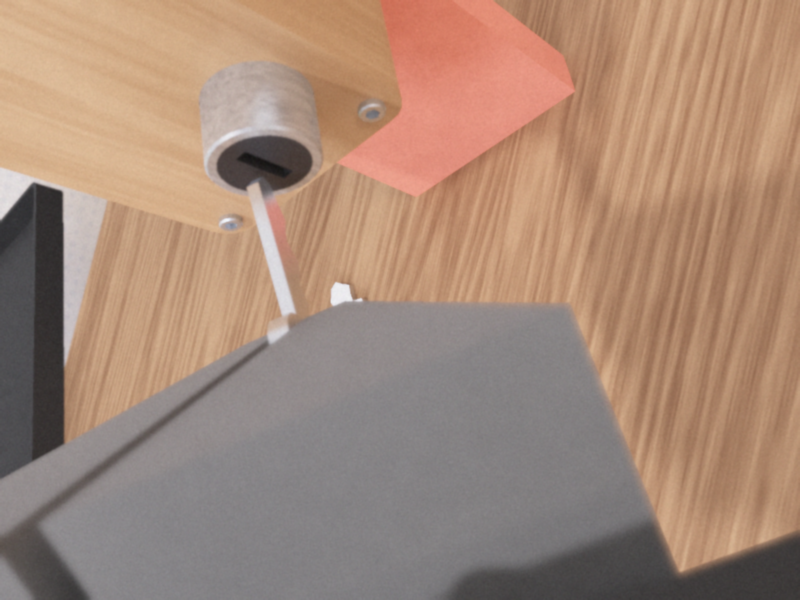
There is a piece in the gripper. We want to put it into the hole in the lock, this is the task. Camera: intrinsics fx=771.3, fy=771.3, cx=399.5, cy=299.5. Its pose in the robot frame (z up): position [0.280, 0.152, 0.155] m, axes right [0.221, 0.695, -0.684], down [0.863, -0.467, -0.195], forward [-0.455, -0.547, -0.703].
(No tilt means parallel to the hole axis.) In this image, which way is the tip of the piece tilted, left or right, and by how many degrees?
Left, 8 degrees
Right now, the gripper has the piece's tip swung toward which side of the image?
Left
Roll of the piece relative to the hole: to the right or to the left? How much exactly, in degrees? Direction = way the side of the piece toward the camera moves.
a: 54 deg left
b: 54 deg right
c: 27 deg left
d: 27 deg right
d
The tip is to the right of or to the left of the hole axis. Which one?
Left
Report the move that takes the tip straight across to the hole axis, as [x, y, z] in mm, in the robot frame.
[0.2, 2.4, 0.8]
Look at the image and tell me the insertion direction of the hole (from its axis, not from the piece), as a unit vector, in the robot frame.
[-1.00, 0.07, 0.00]
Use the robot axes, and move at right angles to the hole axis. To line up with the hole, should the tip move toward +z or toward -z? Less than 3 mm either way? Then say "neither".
neither
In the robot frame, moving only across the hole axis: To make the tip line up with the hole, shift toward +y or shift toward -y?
+y
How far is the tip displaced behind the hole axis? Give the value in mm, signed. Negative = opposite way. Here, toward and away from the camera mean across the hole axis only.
2.3
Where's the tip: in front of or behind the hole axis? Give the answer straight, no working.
Behind
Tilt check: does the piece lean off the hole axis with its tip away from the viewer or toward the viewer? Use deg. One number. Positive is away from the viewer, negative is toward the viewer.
2
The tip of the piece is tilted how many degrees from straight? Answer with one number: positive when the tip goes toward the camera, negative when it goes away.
-2°
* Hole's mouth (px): [265, 165]
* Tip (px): [260, 183]
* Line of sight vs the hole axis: 54 deg
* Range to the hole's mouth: 12.3 cm
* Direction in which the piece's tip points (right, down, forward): [-0.30, -0.86, 0.42]
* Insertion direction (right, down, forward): [-0.17, -0.89, 0.41]
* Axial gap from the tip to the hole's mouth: 1.6 mm
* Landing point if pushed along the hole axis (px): [259, 174]
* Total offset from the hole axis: 2.5 mm
